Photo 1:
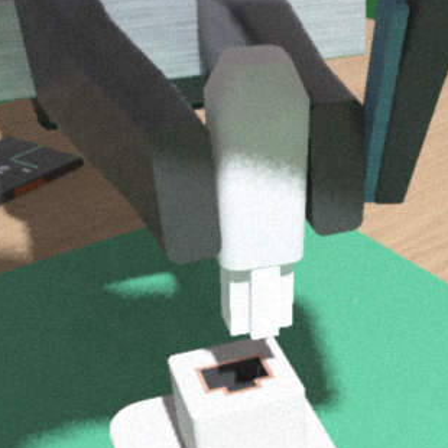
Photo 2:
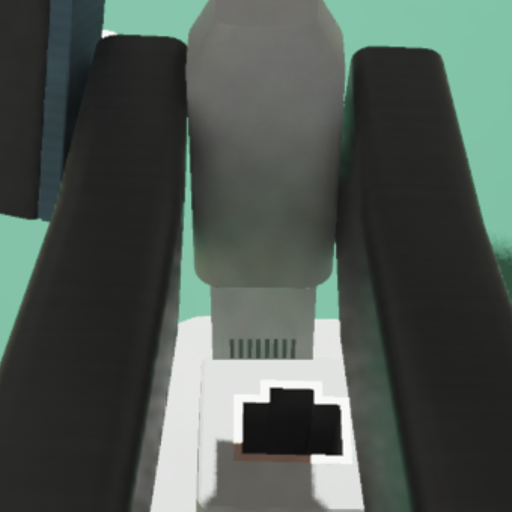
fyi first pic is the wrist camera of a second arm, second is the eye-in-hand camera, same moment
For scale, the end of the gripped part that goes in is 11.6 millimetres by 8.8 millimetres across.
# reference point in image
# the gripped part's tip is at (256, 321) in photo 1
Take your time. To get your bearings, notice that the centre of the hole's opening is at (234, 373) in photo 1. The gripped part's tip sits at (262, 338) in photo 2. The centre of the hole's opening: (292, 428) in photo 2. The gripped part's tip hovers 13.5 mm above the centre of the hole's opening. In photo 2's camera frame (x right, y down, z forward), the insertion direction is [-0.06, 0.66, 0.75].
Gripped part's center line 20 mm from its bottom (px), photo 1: (256, 226)
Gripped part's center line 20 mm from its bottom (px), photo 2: (263, 219)
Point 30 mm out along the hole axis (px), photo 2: (313, 281)
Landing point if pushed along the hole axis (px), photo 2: (255, 400)
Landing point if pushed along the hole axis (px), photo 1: (261, 378)
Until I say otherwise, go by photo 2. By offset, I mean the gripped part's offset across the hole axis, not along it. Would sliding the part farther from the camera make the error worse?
Yes
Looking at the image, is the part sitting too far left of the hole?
Yes
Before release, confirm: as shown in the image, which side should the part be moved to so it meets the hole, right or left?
Right
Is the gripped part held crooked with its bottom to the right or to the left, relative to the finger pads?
Right
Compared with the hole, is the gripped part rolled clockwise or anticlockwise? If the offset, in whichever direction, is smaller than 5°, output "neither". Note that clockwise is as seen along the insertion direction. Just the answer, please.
neither
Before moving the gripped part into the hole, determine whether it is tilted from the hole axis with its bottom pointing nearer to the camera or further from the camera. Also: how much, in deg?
4° nearer
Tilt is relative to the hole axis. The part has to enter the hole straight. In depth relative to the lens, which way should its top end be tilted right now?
Toward the lens
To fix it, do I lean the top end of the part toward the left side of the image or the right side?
Right side
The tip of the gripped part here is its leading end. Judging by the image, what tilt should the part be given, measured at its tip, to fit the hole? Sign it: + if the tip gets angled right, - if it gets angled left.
-4°
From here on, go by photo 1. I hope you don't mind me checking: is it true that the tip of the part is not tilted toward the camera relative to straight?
Yes
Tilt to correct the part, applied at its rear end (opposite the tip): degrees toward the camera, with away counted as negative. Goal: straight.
-4°
